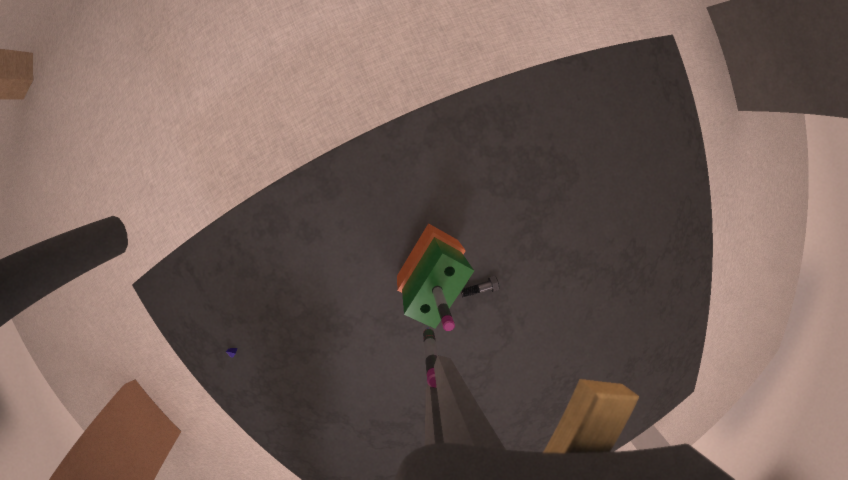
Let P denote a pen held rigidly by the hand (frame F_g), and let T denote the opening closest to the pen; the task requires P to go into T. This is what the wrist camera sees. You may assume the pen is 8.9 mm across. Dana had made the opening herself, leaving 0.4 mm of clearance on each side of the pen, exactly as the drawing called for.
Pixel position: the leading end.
(427,327)

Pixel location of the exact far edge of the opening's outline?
(426,313)

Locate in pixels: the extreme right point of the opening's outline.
(430,307)

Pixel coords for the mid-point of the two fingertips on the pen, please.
(437,372)

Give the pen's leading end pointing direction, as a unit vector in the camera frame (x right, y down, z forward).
[-0.03, -0.02, 1.00]

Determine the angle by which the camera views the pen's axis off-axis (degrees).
18

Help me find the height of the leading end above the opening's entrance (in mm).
28.5

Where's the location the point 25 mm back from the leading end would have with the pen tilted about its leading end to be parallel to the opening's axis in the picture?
(431,344)

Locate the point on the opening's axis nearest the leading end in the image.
(428,324)

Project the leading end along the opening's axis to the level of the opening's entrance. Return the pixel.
(424,311)

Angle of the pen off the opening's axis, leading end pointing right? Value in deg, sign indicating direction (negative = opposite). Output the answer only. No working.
+1

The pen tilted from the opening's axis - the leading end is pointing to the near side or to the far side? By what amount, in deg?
15 degrees to the far side

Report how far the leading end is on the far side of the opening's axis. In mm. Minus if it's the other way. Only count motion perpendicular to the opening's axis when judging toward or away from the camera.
+2.7

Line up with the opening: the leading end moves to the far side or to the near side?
Near side
